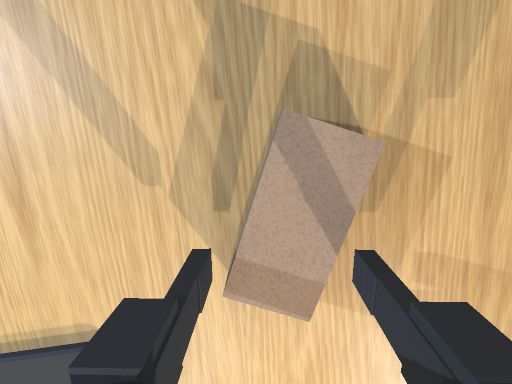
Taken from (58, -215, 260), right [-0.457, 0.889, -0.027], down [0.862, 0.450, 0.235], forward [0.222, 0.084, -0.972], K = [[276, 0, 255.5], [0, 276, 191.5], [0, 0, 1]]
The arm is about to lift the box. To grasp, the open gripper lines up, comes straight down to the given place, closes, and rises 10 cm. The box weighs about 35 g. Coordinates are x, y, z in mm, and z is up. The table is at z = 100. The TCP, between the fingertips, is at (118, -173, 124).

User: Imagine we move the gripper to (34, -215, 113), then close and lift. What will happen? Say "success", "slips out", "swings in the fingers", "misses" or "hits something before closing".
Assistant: misses
